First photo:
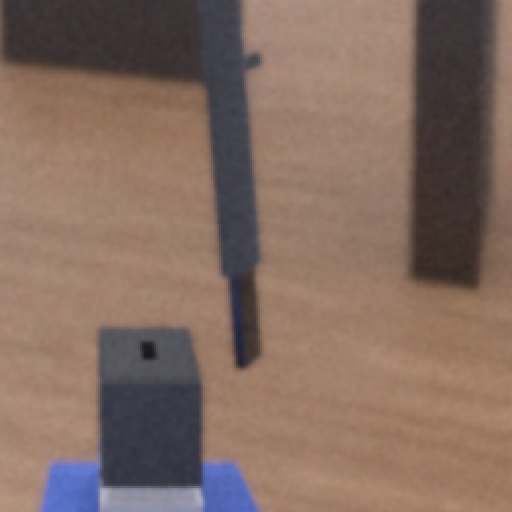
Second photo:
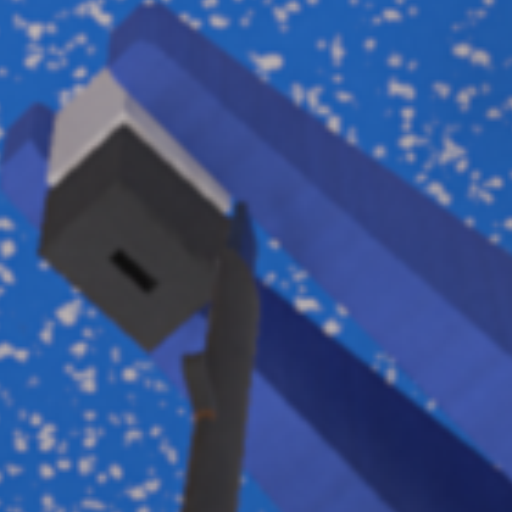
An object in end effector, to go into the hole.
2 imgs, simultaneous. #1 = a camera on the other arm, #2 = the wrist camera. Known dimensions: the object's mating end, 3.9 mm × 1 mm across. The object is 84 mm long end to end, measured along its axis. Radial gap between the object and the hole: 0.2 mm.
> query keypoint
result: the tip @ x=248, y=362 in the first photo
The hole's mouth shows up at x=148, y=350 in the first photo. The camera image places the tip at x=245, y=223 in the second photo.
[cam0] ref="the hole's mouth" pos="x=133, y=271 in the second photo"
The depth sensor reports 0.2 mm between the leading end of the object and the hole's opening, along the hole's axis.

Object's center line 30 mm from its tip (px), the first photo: x=221, y=29
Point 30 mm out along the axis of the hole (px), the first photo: x=148, y=27
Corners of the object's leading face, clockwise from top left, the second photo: x=233, y=201, x=246, y=199, x=258, y=245, x=245, y=247
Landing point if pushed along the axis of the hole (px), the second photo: x=245, y=222
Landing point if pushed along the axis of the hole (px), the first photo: x=248, y=364

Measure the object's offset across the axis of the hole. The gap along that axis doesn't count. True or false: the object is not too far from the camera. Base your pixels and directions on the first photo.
True

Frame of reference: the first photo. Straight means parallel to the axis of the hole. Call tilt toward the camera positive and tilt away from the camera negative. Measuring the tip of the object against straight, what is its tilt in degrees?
+2°

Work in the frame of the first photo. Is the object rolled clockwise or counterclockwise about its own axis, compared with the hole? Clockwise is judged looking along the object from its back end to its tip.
Clockwise

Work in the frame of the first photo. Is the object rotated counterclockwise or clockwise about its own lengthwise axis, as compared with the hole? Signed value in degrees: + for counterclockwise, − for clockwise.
-32

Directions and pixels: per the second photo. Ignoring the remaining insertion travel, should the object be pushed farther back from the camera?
Yes.

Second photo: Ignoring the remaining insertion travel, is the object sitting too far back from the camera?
No.
